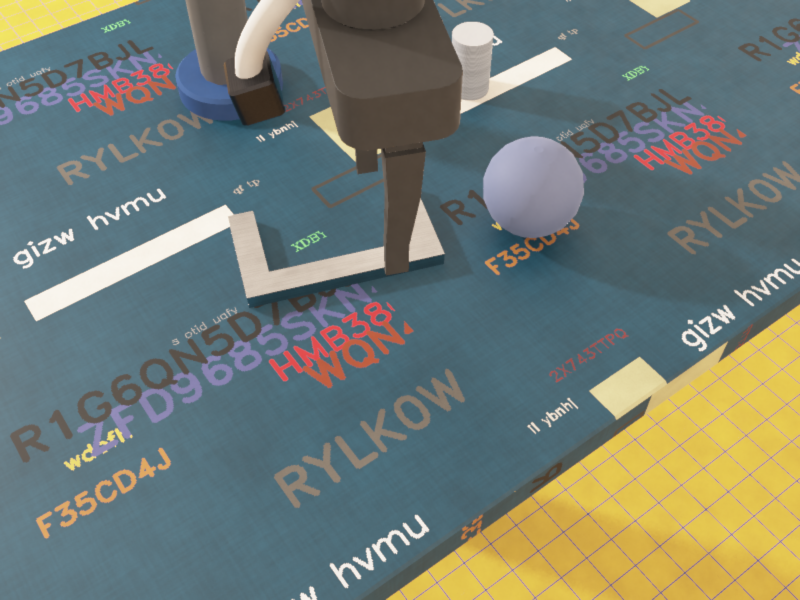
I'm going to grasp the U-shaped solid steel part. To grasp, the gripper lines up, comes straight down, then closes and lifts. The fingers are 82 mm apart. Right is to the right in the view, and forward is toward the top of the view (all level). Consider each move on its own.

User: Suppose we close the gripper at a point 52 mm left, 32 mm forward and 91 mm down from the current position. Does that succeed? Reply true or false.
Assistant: true

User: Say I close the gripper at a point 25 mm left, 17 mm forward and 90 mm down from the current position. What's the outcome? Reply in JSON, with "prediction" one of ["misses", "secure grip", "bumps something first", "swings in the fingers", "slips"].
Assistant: {"prediction": "secure grip"}

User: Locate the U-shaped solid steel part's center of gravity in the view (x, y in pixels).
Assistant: (338, 251)
